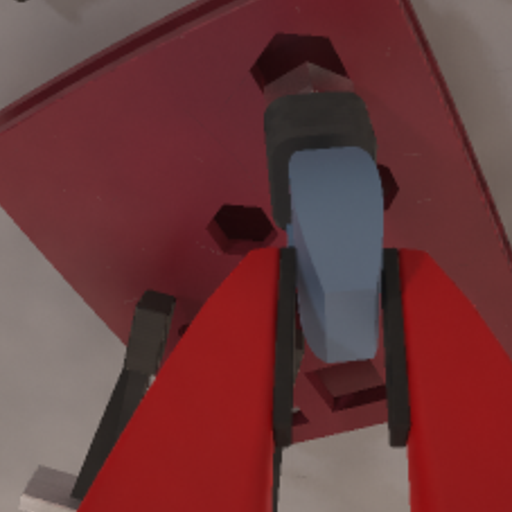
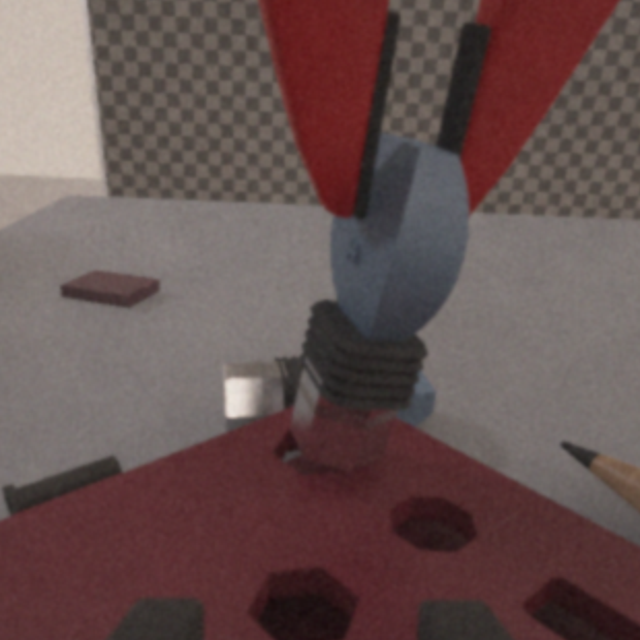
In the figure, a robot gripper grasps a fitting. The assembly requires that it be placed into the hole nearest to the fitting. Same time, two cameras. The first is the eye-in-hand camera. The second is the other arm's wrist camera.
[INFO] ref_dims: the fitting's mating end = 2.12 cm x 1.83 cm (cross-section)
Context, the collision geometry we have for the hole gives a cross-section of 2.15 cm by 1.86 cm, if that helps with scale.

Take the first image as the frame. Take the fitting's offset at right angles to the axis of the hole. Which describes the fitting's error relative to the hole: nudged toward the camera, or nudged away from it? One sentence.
It's nudged away from the camera.
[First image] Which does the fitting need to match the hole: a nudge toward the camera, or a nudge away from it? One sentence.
It needs a nudge toward the camera.
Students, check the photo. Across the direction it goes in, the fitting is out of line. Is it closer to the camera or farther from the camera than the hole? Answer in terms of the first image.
Farther
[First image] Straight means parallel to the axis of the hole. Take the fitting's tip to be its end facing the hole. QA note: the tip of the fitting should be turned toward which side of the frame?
Right
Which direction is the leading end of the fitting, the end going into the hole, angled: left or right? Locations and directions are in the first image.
left
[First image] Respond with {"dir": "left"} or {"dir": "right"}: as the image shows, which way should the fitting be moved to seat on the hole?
{"dir": "left"}
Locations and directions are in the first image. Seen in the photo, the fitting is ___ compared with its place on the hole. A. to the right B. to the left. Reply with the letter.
A
